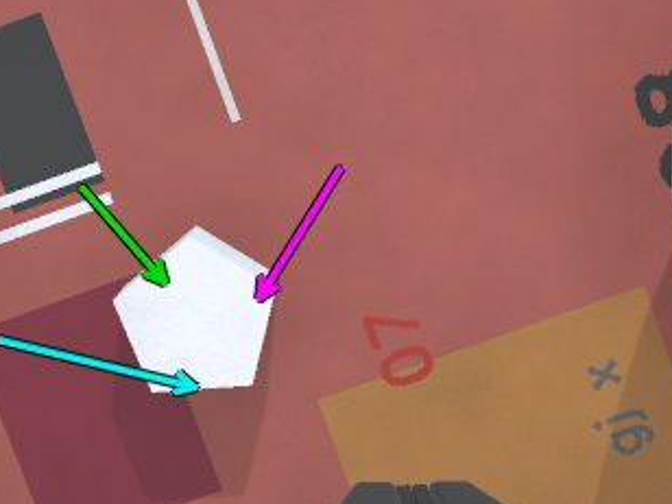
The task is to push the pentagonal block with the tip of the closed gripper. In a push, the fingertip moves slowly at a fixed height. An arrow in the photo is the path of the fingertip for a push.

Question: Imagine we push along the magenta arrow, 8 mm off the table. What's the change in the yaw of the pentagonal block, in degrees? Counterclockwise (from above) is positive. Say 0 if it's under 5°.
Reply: -21
